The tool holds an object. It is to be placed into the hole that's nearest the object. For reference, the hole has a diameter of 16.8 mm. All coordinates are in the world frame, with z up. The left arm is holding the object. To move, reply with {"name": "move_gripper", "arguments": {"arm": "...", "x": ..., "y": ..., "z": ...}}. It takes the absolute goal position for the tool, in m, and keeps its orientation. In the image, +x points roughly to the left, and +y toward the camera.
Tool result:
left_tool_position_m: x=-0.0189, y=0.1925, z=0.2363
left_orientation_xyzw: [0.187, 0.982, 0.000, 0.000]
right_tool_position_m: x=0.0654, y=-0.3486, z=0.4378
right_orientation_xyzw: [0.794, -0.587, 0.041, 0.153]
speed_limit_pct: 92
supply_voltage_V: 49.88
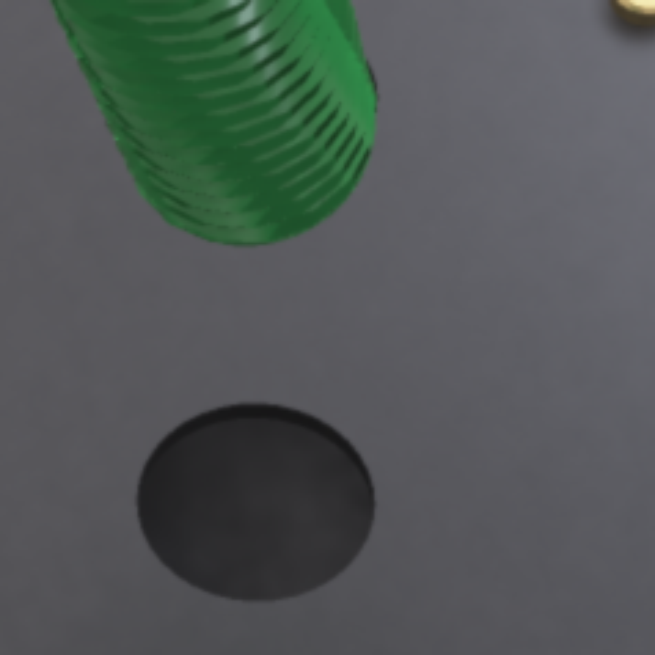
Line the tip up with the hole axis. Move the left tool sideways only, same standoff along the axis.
{"name": "move_gripper", "arguments": {"arm": "left", "x": -0.0200, "y": 0.1956, "z": 0.2363}}
